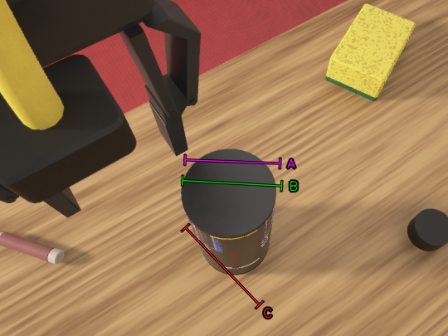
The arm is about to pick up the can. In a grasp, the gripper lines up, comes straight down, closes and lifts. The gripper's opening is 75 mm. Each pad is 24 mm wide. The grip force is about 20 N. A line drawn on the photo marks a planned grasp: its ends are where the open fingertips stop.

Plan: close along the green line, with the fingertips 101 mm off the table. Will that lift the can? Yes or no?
Yes
